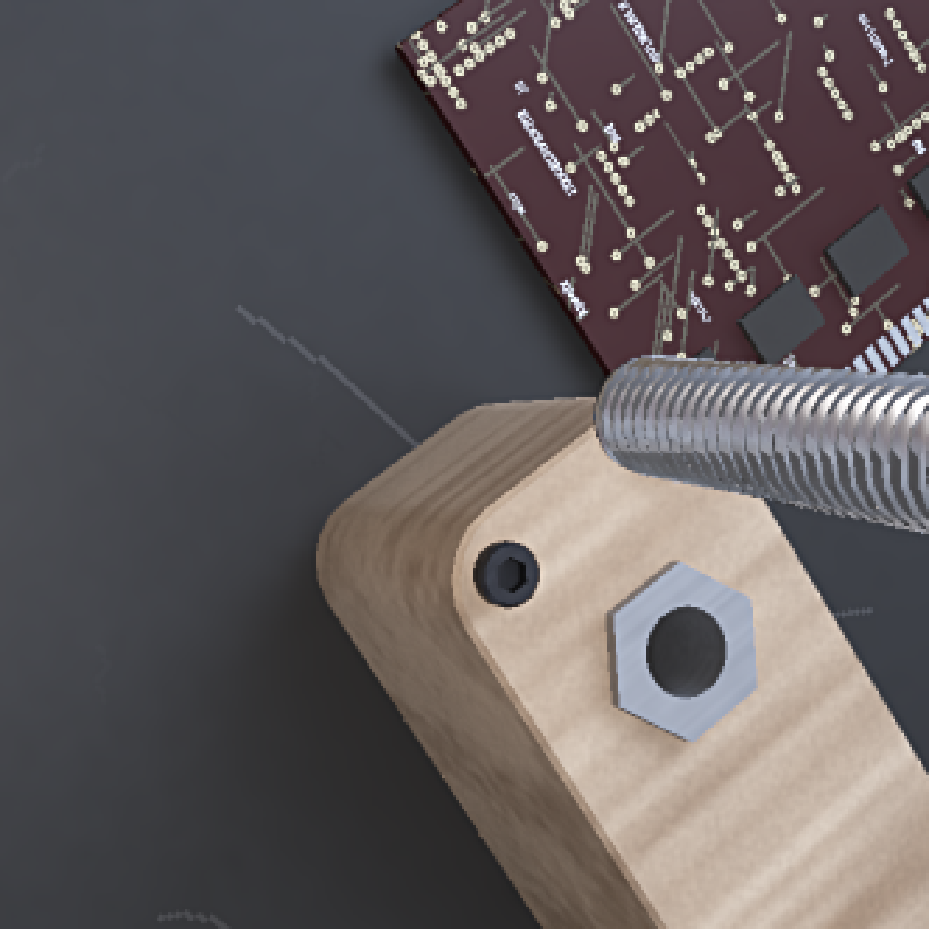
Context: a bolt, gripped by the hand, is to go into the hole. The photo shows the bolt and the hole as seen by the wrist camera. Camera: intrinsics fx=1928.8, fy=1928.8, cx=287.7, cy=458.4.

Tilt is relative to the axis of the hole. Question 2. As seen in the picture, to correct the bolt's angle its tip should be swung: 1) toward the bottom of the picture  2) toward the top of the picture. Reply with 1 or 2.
1
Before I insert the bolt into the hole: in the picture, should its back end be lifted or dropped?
Lifted
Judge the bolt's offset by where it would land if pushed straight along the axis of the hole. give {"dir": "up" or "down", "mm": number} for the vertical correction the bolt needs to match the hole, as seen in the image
{"dir": "down", "mm": 17.7}
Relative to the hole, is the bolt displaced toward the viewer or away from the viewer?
Toward the viewer
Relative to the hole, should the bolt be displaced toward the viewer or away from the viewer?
Away from the viewer
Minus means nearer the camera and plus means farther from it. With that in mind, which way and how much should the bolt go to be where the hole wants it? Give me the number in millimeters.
+29.0 mm
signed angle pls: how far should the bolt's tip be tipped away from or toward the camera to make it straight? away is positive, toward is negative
-3°
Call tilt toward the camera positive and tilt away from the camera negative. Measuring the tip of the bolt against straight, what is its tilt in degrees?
-3°
